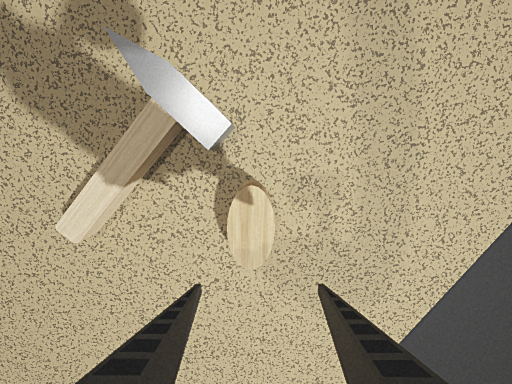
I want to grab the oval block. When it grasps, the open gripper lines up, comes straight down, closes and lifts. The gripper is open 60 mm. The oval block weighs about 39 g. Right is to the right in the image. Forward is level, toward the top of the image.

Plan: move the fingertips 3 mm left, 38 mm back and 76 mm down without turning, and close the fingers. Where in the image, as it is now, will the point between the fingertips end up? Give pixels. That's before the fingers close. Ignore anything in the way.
[255, 264]

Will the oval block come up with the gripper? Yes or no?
No
